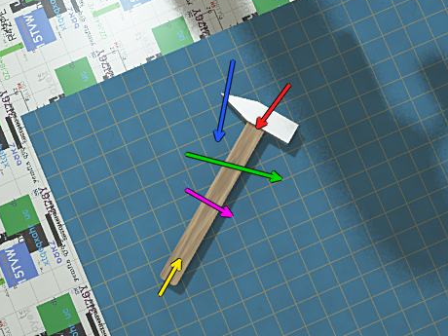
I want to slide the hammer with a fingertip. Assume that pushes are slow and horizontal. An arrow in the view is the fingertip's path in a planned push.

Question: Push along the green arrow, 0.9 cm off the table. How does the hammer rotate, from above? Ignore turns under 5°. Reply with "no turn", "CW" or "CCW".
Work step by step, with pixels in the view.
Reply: The push goes from (186, 154) to (279, 178).
In the view, it goes mostly right.
The center of mass is at (257, 129).
The push's line passes below the center of mass.
Pushing right, below the center of mass, turns it counterclockwise.
Answer: CCW
